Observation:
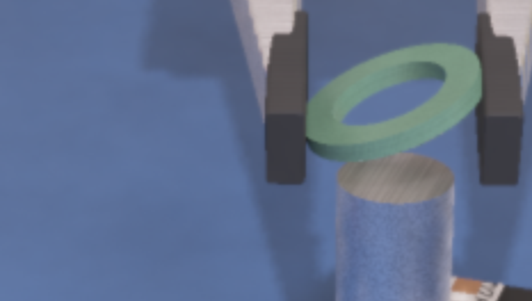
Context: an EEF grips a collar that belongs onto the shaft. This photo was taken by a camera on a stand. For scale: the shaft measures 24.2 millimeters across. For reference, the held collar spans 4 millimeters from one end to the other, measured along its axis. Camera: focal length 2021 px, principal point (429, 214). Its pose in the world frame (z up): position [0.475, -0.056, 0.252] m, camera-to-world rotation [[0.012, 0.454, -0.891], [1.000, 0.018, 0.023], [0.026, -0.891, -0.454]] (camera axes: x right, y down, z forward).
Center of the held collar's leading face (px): (396, 110)
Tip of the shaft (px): (395, 177)
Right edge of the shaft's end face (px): (454, 178)
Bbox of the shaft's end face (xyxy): [336, 152, 454, 203]
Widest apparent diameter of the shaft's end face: 117 px
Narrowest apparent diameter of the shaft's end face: 51 px
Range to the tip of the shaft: 41.4 cm
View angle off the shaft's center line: 64°
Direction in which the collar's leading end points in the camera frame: [0.33, 0.82, 0.47]
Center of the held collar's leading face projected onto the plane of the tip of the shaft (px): (395, 164)
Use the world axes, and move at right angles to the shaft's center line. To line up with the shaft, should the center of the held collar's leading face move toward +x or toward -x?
+x
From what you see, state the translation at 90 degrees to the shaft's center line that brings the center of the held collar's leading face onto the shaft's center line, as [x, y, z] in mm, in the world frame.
[5.8, 0.1, 0.0]
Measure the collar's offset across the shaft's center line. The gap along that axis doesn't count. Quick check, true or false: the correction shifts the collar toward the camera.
True
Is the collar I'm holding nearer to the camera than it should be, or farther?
It's farther than it should be.
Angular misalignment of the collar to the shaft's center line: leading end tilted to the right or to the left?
Right
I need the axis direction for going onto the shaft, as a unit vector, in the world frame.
[0.00, 0.00, -1.00]
